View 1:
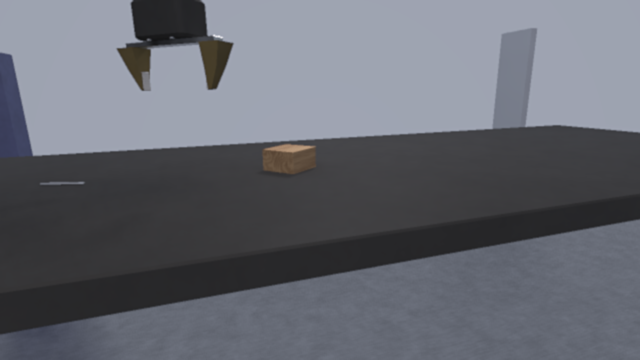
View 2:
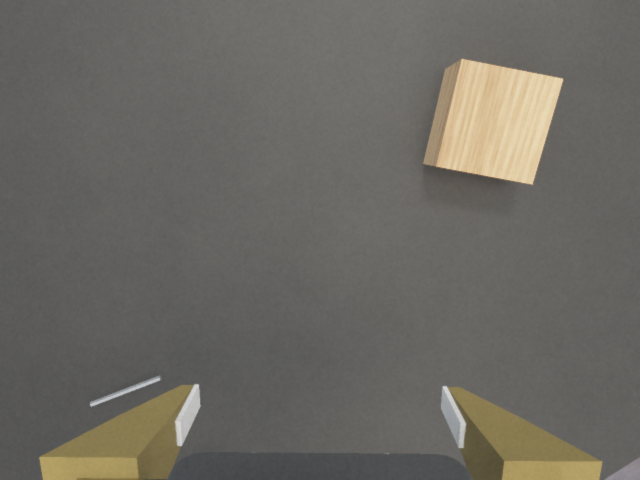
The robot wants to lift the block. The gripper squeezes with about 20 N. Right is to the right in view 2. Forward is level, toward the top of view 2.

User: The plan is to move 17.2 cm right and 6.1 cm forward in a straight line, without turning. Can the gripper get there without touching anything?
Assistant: Yes.
